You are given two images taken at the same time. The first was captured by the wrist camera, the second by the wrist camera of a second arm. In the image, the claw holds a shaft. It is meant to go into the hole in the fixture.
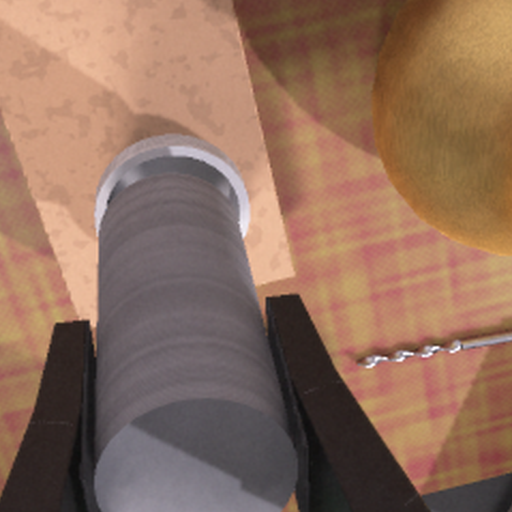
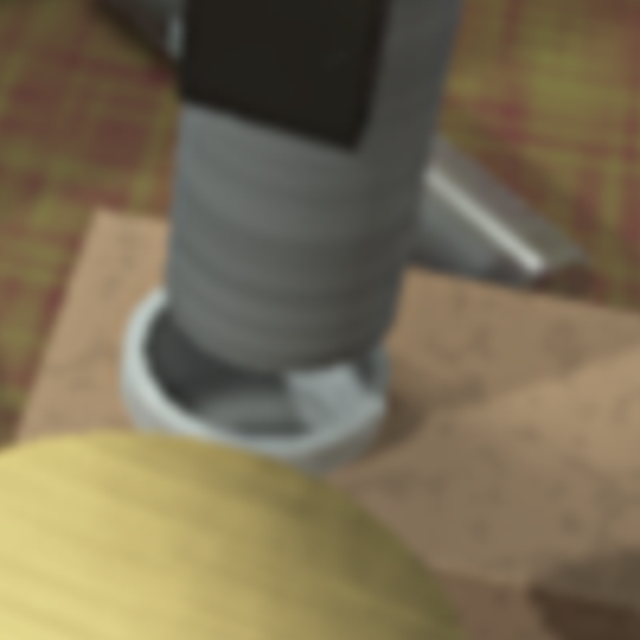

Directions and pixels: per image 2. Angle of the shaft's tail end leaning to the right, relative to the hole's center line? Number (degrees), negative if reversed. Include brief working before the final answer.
Tip at (280, 290)
20 mm back along its center line: (300, 169)
If it were straight, that would be at (300, 169)
The difference has a component of 0.0 px to the right
At about 8.34 px/mm, that's 0.0 / 8.34 = 0.0 mm
Its tail end leans asin(0.0 / 20) = 0° that way
Final answer: 0
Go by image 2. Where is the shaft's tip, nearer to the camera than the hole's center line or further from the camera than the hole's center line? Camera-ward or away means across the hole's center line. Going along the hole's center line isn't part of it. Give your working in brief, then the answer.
Image 2: tip at (280, 290), hole at (257, 354)
Image 1: tip at (169, 236), hole at (173, 216)
Let g be the gap along the axis, d the offset away from image 2's camera, and s the offset to the right in image 2
s ≈ 1.6 mm
In image 2 it looks 8.5 mm out along the axis: 0.72 g + 0.7 d = 8.5
In image 1 it looks -1.2 mm across the axis (right is positive): -0.98 d - 0.2 s = -1.2
Solving: g = 10.9 mm, d = 0.9 mm
Final answer: further
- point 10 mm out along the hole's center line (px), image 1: (175, 239)
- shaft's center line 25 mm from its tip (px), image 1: (177, 302)
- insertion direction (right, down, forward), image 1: [-0.13, -0.46, 0.88]
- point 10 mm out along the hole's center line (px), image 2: (266, 298)
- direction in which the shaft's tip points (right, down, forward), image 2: [-0.05, 0.71, 0.70]
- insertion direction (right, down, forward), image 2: [-0.05, 0.71, 0.70]
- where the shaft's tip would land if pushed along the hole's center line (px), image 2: (270, 351)
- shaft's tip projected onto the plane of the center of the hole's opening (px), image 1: (167, 212)
